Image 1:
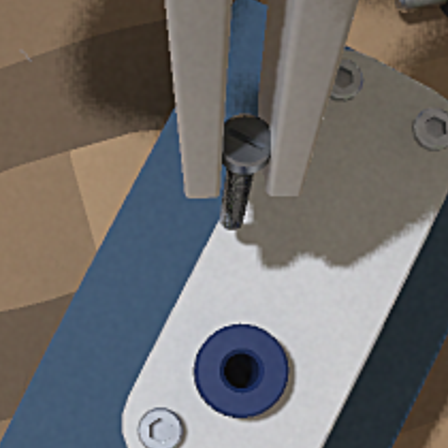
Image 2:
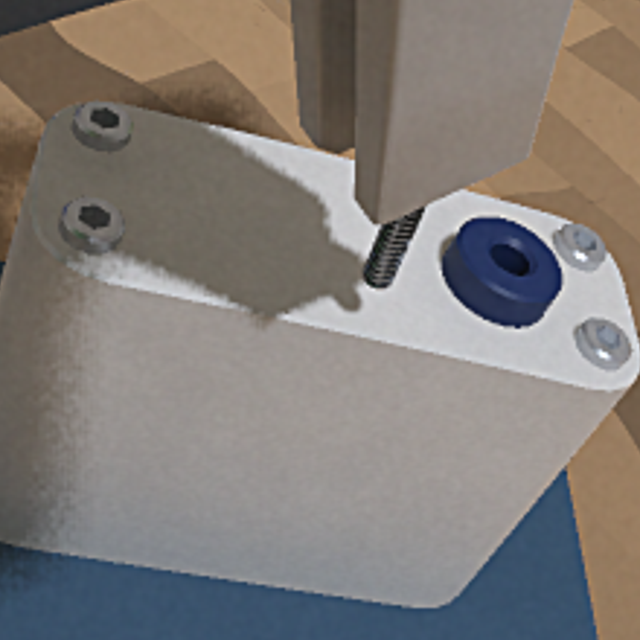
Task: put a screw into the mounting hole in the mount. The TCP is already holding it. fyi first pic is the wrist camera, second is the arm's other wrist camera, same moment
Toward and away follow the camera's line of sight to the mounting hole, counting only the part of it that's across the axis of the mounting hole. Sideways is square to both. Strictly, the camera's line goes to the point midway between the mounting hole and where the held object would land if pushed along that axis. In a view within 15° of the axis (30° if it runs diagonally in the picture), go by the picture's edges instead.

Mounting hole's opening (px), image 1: [242, 370]
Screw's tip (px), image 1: [231, 219]
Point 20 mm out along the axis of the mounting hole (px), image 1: [256, 363]
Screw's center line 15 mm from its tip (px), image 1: [239, 176]
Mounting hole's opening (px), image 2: [512, 255]
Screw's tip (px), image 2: [376, 277]
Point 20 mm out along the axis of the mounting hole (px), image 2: [612, 105]
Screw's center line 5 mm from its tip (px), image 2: [393, 240]
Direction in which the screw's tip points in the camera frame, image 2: [-0.29, 0.51, 0.81]
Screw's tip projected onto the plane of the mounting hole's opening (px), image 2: [369, 290]
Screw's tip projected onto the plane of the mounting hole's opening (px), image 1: [230, 222]
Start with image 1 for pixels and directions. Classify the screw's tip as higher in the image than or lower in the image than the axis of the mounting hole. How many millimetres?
18 mm higher
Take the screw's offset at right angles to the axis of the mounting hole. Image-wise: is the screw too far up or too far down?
Too far up
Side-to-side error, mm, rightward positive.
-1 mm
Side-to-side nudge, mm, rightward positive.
1 mm
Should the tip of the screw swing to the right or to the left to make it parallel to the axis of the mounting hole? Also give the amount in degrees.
0.4° left
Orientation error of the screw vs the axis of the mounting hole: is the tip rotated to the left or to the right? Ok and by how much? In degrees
0.4° right
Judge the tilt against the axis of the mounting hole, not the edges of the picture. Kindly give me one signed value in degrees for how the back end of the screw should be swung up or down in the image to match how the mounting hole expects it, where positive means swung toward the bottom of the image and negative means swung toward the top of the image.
+7.7°
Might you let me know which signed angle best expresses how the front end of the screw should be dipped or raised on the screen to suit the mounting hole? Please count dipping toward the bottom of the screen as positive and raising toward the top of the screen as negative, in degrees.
-7.7°
